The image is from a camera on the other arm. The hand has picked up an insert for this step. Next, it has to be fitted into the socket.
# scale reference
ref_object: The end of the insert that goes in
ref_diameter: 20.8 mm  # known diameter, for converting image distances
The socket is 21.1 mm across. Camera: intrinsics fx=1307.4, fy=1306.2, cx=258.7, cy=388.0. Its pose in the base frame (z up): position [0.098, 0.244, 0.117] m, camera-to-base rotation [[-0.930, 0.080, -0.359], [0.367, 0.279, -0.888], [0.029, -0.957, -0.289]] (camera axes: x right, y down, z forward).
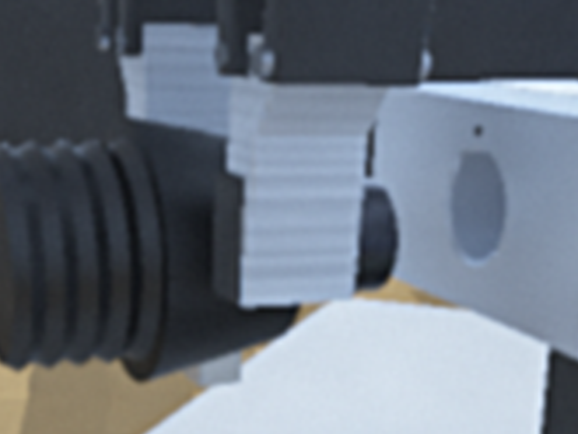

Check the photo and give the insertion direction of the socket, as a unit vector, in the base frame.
[-1.00, 0.00, 0.00]
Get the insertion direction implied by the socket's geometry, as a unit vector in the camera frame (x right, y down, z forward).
[0.93, -0.08, 0.36]
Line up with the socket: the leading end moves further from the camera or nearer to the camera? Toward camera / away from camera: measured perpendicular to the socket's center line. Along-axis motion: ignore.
further
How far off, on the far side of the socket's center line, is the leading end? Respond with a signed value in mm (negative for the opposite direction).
-4.5
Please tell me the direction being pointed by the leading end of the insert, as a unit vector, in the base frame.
[-1.00, 0.00, 0.02]
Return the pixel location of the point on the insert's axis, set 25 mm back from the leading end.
(246, 243)
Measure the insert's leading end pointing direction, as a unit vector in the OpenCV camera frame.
[0.93, -0.10, 0.35]
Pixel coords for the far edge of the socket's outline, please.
(446, 207)
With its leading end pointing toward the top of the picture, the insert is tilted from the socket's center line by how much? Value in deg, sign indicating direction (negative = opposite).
+1.2
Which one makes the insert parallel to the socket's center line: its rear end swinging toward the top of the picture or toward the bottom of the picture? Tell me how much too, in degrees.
1.2° up
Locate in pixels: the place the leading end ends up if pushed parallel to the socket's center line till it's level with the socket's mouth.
(486, 230)
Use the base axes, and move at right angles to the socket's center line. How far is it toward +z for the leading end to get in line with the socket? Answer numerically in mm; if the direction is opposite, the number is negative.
+3.7
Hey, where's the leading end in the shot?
(373, 235)
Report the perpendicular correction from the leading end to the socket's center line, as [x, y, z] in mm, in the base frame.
[0.0, -5.3, 3.7]
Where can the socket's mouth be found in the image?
(473, 206)
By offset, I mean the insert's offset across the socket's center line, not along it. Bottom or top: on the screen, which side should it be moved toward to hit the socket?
top
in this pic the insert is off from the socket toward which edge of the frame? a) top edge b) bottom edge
b
